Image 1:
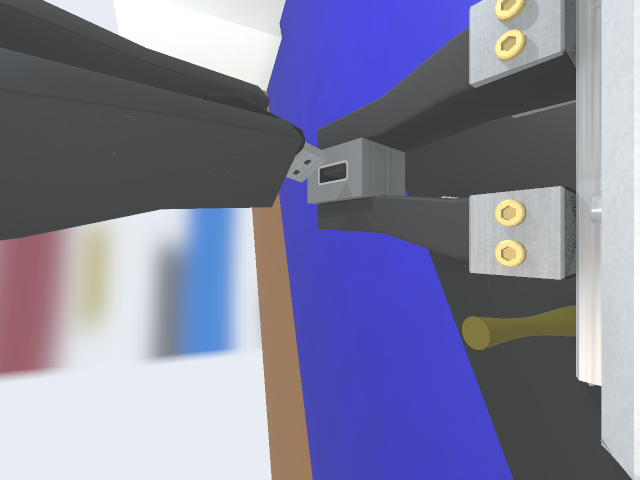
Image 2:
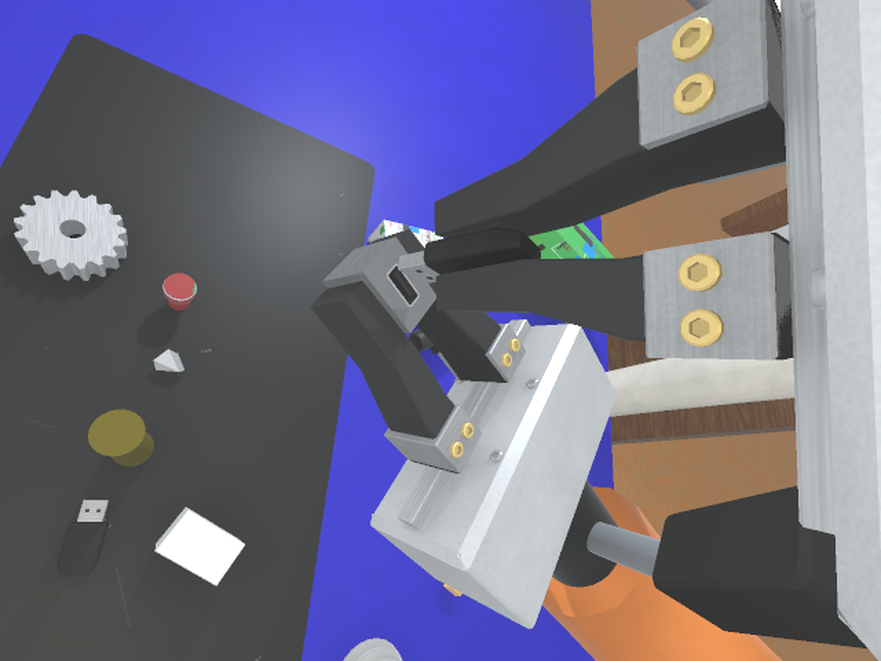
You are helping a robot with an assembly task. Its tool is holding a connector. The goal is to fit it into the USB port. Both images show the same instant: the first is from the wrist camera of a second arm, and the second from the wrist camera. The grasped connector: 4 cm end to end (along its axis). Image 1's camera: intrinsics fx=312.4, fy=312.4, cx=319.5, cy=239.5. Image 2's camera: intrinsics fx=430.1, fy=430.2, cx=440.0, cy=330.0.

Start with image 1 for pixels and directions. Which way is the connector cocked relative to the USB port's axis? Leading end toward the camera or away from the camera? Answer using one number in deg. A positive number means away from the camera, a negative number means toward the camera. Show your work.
If it were straight, the connector would be seen about 50° from end-on
It's seen about 48° from end-on
Its back end leans 50 - 48 = 2° toward the camera, so its leading end points away from the camera
Answer: 2
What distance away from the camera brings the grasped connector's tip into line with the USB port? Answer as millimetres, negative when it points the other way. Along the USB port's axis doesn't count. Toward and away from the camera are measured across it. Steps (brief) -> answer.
Image 1: leading end at (312, 167), USB port at (332, 173)
Image 2: leading end at (411, 270), USB port at (403, 285)
Let g be the gap along the axis, d the offset away from image 1's camera, and s the offset downward in image 1
s ≈ -0.6 mm
In image 1 it looks 6.8 mm out along the axis: 0.72 g + 0.69 d = 6.8
In image 2 it looks -4.2 mm across the axis (down is positive): -0.96 d + 0.29 s = -4.2
Solving: g = 5.4 mm, d = 4.2 mm
Answer: -4.2
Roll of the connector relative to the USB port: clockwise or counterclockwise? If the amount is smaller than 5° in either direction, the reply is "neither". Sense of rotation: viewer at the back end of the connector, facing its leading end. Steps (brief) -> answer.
Across its leading end, its midline runs from (300, 177) to (325, 155)
Matched to the USB port, that would run from (299, 169) to (326, 164)
So it's rolled about 29° counterclockwise
Answer: counterclockwise
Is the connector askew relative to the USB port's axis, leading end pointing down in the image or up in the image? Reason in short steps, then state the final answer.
Leading end at (312, 167)
10 mm back along its center line: (289, 157)
If it were straight, that would be at (287, 161)
The difference has a component of 4.8 px up in the image
At about 3.37 px/mm, that's 4.8 / 3.37 = 1.4 mm
Its back end leans asin(1.4 / 10) = 8° that way, so its leading end points down in the image
Answer: down
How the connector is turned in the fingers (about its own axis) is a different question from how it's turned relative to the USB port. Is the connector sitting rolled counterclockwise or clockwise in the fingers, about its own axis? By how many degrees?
clockwise, 16°
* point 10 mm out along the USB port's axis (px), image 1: (309, 168)
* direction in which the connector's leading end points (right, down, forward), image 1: [0.67, 0.12, 0.73]
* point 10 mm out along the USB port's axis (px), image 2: (424, 282)
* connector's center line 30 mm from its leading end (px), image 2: (497, 254)
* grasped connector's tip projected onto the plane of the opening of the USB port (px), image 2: (399, 272)
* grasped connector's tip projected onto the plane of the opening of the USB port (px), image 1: (324, 169)
